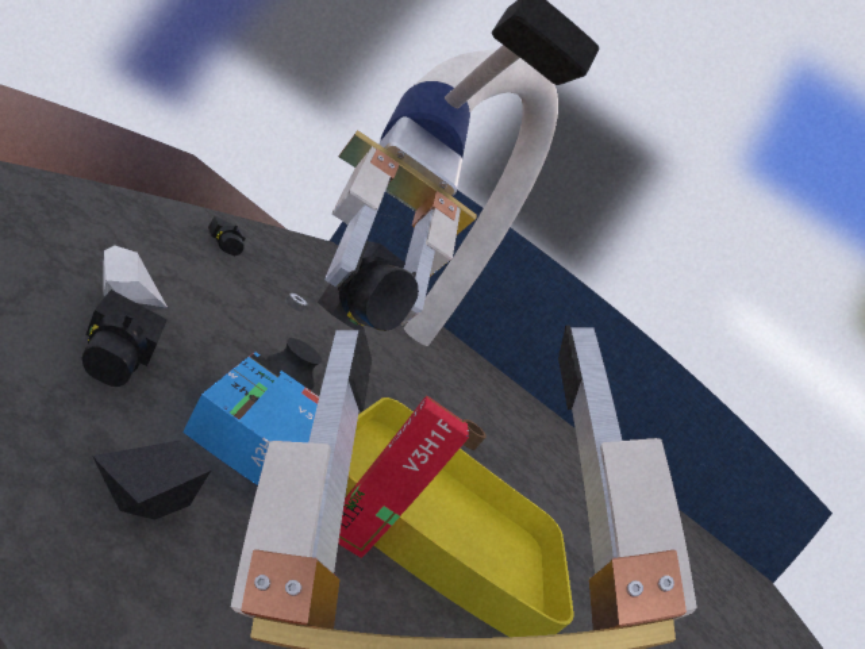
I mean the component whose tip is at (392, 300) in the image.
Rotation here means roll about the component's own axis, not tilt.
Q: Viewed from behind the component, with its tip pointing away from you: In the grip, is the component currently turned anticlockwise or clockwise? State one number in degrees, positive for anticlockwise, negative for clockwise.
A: 4
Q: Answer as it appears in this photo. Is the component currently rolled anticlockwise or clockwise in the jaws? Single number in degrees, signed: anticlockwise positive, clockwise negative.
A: -4
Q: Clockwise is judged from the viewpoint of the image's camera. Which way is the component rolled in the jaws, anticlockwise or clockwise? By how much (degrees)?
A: clockwise, 4°
